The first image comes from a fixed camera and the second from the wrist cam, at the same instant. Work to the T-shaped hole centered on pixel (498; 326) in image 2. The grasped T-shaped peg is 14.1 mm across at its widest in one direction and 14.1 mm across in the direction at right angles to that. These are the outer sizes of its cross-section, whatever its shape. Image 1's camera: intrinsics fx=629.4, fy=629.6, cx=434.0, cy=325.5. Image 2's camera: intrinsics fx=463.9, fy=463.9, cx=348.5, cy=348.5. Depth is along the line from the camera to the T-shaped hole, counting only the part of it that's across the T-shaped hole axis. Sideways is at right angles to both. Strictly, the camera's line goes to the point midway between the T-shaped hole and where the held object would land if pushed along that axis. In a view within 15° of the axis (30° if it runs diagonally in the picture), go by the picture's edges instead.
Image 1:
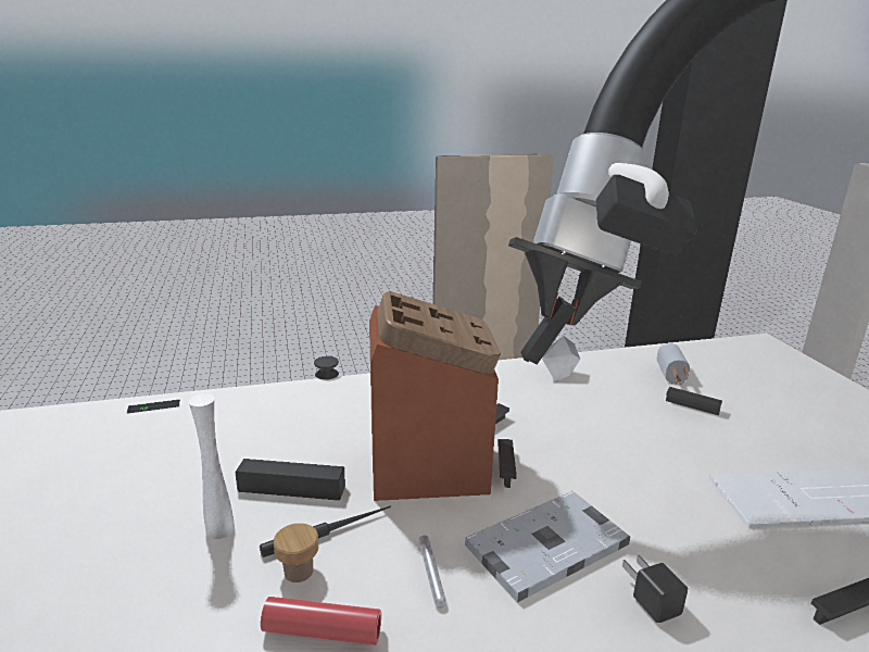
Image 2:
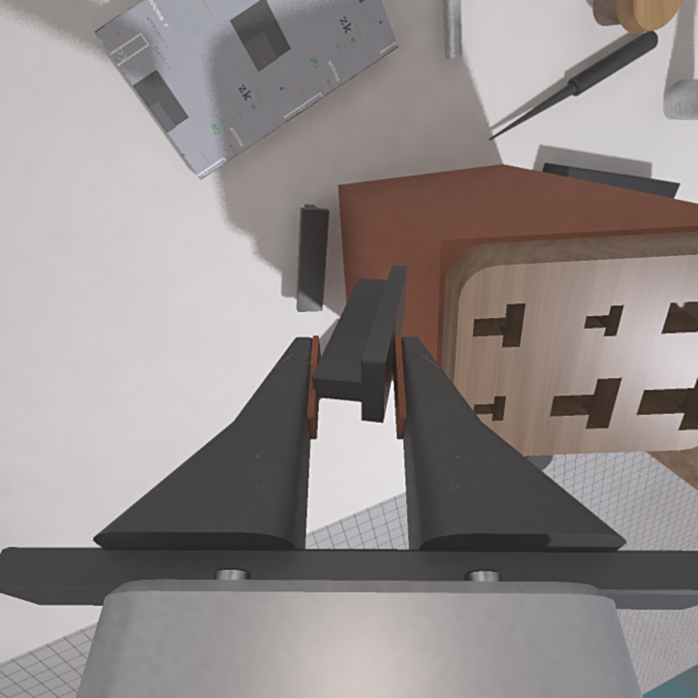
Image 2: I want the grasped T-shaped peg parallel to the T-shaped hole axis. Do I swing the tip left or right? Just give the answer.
left
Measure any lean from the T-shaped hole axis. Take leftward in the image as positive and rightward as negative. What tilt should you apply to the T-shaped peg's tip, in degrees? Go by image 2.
9°
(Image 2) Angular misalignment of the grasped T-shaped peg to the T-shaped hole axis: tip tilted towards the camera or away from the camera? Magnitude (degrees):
5° away
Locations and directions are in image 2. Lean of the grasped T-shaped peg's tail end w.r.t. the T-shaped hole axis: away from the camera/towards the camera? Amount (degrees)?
5° towards
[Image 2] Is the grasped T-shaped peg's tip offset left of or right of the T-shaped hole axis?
left
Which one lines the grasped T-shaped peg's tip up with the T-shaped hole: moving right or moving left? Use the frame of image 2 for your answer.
right
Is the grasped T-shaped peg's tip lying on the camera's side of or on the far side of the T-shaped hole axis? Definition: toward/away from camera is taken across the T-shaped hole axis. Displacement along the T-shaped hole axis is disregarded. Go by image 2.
camera's side
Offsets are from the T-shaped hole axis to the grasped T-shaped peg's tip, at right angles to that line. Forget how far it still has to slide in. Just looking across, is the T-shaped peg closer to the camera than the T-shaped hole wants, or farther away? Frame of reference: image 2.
closer
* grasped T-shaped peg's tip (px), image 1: x=529, y=360
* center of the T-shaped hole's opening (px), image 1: x=483, y=341
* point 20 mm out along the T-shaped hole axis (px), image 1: x=492, y=320
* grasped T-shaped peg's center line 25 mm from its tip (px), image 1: x=546, y=335
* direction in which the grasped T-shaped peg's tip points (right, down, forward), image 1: [-0.50, 0.80, 0.32]
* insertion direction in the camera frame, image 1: [-0.34, 0.87, 0.34]
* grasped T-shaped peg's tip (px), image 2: x=382, y=287
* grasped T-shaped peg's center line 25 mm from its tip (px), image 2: x=370, y=323
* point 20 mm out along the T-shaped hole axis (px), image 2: x=517, y=359
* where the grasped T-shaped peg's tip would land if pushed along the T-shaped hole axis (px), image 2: x=382, y=284
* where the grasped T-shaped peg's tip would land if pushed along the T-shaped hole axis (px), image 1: x=527, y=362
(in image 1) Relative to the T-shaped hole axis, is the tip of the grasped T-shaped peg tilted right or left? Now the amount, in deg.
10° left
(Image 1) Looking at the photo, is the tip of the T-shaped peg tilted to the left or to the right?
To the left.
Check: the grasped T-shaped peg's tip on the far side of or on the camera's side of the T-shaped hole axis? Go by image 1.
camera's side
